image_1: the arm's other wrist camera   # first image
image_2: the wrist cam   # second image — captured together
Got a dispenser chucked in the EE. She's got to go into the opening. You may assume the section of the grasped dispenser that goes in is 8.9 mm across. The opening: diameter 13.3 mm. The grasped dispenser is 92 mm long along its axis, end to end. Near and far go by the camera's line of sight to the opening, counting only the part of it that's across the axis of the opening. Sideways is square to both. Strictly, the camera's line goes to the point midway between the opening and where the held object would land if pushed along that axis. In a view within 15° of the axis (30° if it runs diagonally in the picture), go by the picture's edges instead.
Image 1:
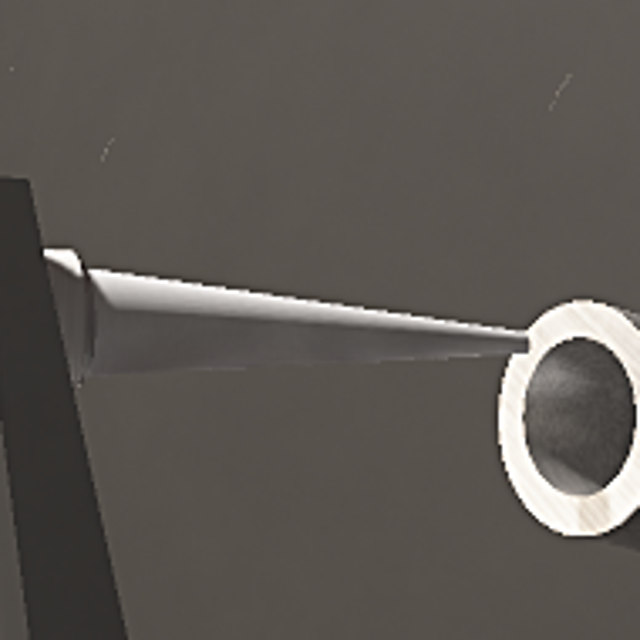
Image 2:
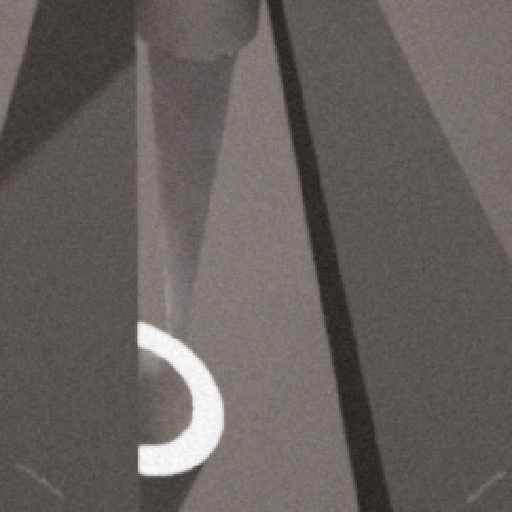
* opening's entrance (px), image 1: (577, 415)
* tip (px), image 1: (525, 343)
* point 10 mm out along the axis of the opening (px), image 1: (479, 389)
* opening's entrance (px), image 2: (136, 392)
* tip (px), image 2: (177, 334)
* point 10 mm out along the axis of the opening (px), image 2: (166, 328)
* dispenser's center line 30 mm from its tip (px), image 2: (189, 108)
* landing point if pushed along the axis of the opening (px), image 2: (160, 368)
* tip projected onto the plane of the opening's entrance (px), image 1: (578, 357)

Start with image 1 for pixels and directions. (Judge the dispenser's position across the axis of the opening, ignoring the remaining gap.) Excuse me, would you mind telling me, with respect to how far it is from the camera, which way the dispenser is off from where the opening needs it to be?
Too far from the camera

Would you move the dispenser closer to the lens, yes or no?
Yes

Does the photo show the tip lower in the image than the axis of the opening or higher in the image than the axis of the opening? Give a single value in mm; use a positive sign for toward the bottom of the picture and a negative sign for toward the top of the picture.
-5

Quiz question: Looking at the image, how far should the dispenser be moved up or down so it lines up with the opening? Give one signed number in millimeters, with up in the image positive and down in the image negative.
-5 mm

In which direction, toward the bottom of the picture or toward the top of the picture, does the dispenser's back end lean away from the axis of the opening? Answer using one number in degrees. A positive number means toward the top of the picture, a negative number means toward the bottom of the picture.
-12

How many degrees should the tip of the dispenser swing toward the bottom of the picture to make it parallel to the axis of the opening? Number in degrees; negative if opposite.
+12

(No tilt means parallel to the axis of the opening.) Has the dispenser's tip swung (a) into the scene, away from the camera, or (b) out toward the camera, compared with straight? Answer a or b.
b
